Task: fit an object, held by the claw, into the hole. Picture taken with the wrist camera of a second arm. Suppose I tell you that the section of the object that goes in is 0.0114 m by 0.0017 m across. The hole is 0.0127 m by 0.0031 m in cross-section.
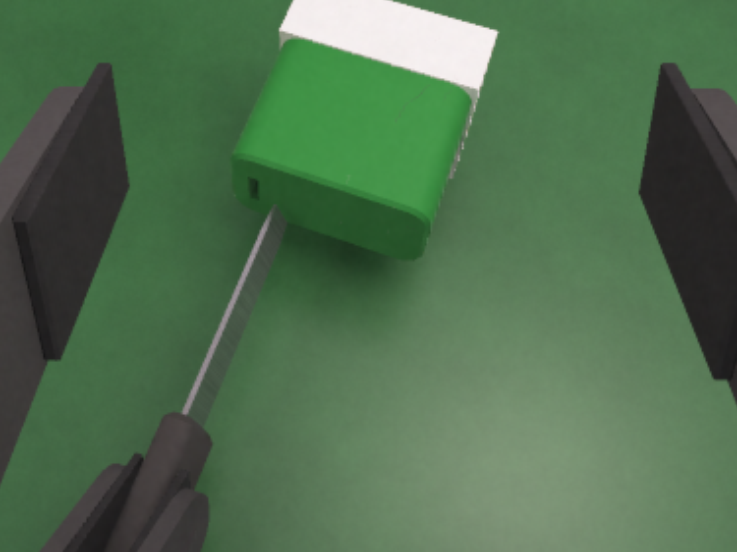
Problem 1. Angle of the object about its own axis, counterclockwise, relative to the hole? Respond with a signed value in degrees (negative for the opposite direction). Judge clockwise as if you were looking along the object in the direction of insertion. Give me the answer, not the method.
18

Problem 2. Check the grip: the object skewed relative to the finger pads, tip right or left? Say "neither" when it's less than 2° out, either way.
neither

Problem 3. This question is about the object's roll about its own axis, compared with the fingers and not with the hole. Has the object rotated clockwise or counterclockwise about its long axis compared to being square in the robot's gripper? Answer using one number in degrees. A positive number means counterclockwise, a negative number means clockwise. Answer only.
6

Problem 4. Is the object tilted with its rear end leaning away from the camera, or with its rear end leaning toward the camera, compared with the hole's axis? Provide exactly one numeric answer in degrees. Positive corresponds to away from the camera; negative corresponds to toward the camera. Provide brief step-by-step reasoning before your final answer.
Tip at (280, 213)
50 mm back along its center line: (214, 369)
If it were straight, that would be at (215, 369)
The difference has a component of 1.3 px away from the camera
At about 0.97 px/mm, that's 1.3 / 0.97 = 1.3 mm
Its rear end leans asin(1.3 / 50) = 1° that way, so its tip points toward the camera
Answer: 1

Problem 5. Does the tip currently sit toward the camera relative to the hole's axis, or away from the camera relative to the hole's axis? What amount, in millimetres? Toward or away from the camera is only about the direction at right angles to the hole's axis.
Away, 4.5 mm

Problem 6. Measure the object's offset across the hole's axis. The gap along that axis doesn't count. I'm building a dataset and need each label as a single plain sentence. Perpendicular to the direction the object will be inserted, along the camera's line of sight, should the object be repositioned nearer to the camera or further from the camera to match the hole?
It should be repositioned nearer to the camera.
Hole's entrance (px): (253, 188)
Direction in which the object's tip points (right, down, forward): [0.36, -0.81, 0.46]
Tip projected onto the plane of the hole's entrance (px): (283, 208)
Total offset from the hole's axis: 11.2 mm
